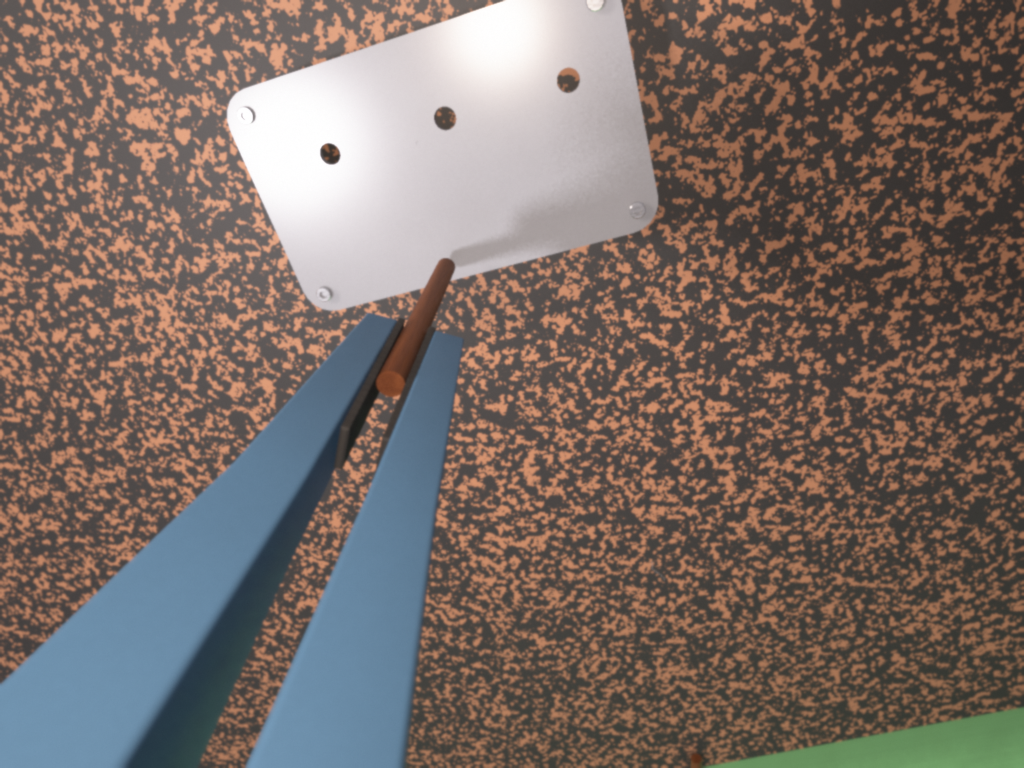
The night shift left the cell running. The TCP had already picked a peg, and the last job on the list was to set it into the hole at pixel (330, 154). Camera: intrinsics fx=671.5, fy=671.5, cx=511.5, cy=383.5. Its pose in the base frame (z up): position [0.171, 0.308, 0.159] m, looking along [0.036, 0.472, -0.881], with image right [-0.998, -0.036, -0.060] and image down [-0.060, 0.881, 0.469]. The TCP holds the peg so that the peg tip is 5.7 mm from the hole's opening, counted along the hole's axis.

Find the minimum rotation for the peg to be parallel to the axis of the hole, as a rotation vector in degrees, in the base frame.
[-2, 1, 0]

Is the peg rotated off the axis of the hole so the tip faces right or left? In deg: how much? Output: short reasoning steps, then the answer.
Tip at [446, 266]
50 mm back along its center line: [410, 341]
If it were straight, that would be at [407, 350]
The difference has a component of 4.3 px right
At about 5.29 px/mm, that's 4.3 / 5.29 = 0.8 mm
Its back end leans asin(0.8 / 50) = 1° that way, so its tip points left
Answer: Left, 1 deg

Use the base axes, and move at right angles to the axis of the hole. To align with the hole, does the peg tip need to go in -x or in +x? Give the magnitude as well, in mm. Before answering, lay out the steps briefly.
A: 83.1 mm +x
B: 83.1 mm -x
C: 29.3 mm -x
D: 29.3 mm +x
Move right ≈ -28.3 mm, along [-1.00, -0.04, 0.00]
Move down in the image ≈ -26.2 mm, along [-0.04, 1.00, 0.00]
x: -28.3 × -1.0 + -26.2 × -0.04 = 29.3 mm
Answer: D

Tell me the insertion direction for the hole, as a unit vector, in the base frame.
[0.00, 0.00, -1.00]

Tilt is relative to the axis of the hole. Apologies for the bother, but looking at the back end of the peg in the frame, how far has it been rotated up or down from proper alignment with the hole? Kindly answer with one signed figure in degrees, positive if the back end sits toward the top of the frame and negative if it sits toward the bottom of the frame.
+2°

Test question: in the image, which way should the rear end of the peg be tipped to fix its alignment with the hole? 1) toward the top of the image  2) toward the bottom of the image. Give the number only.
2

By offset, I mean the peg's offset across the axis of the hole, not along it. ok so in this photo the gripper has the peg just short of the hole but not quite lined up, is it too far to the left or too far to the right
too far to the right

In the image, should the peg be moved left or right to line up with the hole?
Left

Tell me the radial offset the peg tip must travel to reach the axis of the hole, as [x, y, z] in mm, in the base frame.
[29.2, -25.2, 0.0]

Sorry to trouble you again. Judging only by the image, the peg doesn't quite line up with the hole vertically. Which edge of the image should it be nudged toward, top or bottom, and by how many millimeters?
Top, 26.2 mm
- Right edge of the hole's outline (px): [340, 154]
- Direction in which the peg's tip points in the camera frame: [0.04, -0.44, 0.90]
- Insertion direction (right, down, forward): [0.06, -0.47, 0.88]
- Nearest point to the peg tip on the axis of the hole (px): [322, 158]
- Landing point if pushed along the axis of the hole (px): [449, 260]
